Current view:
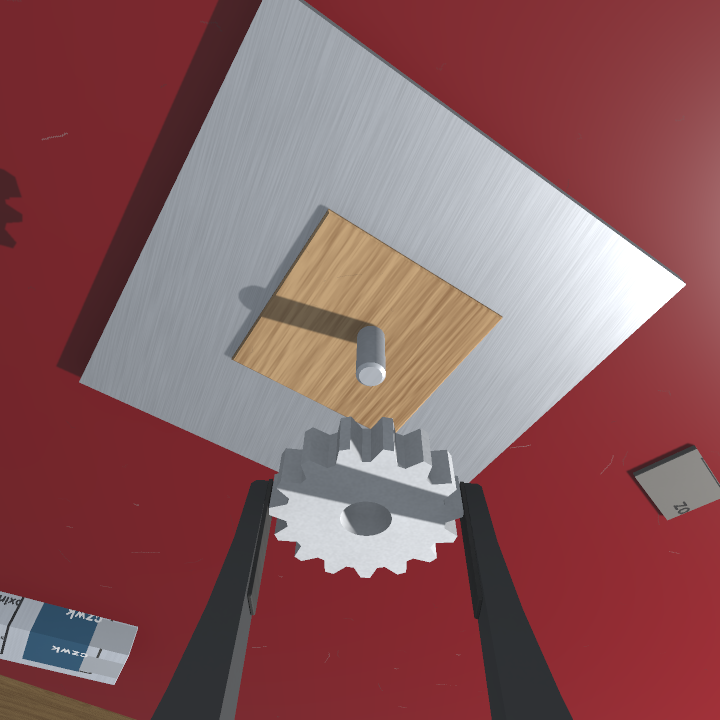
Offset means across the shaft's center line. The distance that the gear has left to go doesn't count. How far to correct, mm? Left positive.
-1 mm

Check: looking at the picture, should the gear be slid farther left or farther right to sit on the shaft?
Farther right

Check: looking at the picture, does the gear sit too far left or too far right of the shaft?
Too far left

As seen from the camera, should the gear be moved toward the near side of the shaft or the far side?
far

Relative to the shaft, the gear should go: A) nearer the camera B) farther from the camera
B

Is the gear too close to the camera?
Yes.
